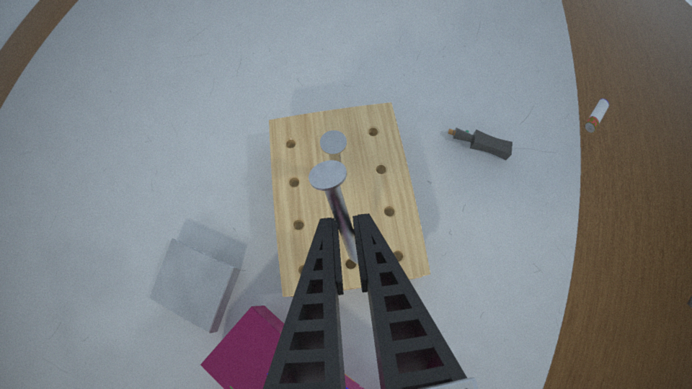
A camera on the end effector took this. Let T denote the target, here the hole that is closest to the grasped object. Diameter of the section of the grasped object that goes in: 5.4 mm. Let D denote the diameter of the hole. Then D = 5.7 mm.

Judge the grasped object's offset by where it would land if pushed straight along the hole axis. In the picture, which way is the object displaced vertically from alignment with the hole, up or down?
Down
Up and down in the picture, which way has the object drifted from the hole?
Down
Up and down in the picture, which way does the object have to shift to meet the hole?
Up
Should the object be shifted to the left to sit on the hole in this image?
Yes
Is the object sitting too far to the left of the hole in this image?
No
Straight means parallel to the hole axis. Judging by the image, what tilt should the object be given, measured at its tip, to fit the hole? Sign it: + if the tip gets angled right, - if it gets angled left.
-9°
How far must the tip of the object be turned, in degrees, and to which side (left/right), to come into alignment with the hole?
9 degrees, left
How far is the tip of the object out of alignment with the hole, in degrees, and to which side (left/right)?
9 degrees, right
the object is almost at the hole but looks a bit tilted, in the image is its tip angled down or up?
its tip is angled down.
